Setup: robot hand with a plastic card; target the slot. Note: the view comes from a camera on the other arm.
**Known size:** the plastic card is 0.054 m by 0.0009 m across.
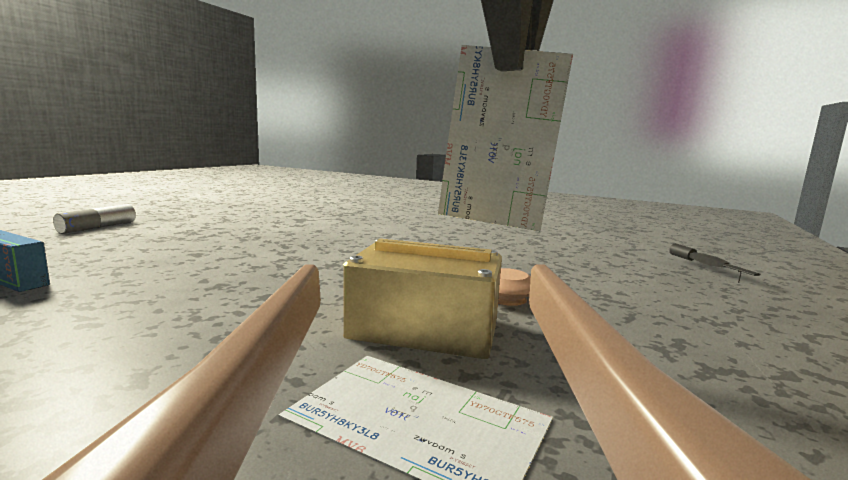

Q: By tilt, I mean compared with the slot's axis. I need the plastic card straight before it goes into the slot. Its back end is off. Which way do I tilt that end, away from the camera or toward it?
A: Toward the camera.
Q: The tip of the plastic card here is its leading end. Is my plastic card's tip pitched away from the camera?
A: No.
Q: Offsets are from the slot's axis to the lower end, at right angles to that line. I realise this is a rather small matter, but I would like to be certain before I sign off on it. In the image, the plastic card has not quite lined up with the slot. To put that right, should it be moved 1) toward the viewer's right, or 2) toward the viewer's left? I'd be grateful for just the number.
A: 2
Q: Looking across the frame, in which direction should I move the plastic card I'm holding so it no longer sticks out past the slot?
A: To the left.
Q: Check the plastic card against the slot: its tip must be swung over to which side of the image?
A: Right
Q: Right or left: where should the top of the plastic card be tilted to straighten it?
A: left
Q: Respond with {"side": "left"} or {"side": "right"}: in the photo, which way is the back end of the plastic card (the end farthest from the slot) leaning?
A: {"side": "right"}
